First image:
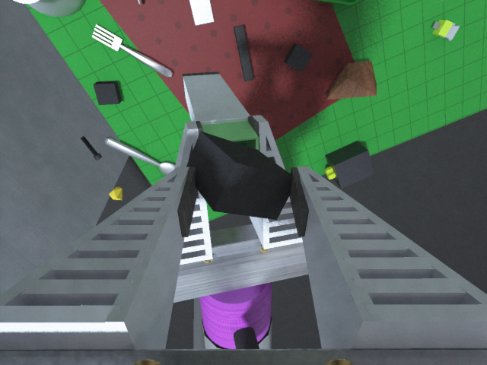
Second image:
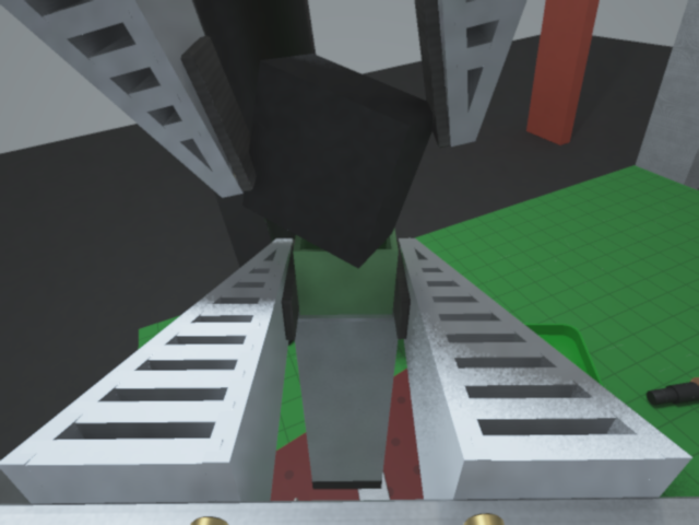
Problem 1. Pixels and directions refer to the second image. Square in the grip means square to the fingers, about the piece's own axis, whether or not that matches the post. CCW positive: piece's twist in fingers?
-28°

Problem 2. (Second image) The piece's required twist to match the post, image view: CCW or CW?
CCW

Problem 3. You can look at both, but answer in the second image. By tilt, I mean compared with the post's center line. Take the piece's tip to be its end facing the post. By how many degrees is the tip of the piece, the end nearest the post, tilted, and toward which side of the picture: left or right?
15° to the left

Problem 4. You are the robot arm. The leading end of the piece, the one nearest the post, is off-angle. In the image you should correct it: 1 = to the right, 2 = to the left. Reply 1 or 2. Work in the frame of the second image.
1

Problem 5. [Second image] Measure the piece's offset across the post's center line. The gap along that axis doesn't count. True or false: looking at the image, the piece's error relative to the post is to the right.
False

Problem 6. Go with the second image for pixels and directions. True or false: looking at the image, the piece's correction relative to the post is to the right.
True

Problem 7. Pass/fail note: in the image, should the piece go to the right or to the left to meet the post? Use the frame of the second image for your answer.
To the right
